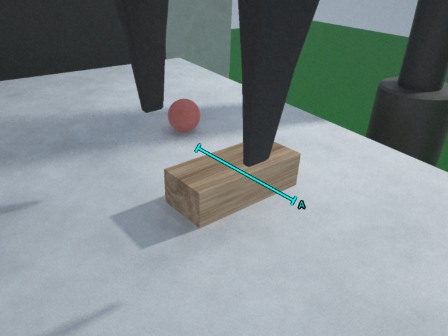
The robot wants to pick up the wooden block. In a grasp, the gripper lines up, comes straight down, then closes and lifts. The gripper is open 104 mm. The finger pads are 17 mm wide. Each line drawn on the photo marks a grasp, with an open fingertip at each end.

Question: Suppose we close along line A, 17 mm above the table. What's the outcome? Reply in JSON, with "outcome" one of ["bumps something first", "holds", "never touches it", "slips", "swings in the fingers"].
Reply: {"outcome": "holds"}
